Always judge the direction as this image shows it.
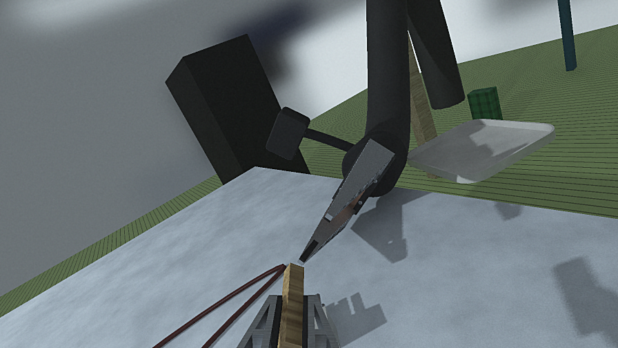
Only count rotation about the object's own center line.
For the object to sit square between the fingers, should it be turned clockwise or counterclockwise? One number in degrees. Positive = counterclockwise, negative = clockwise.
27
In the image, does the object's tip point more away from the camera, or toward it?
away
